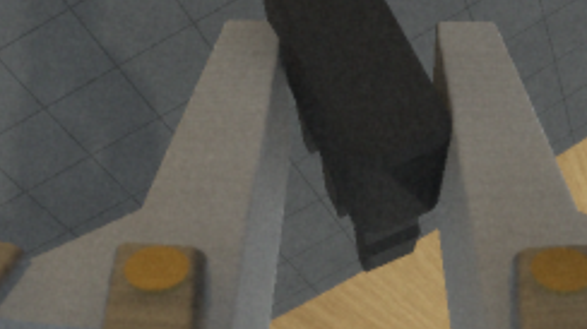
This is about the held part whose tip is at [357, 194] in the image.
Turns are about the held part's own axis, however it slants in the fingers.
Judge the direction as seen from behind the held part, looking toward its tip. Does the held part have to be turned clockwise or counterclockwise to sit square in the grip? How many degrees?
Clockwise, 24.1 degrees
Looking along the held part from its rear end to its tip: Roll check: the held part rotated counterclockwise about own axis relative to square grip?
Yes
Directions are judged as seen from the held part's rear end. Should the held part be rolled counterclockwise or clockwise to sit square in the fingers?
Clockwise
